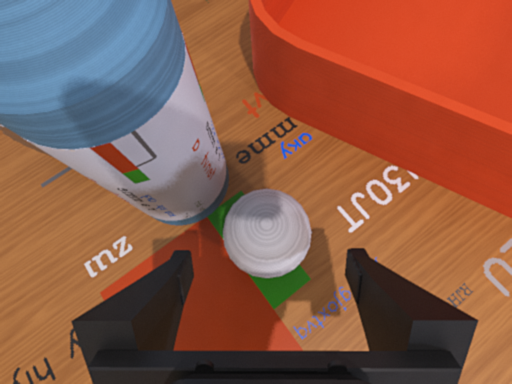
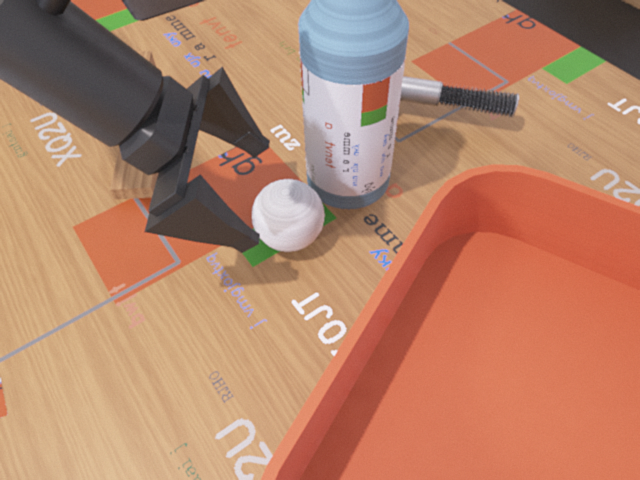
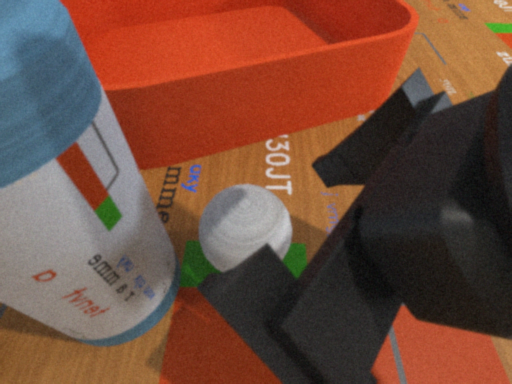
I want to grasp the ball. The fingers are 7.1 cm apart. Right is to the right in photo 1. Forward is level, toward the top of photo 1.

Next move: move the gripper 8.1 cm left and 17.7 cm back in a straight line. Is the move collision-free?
Yes.
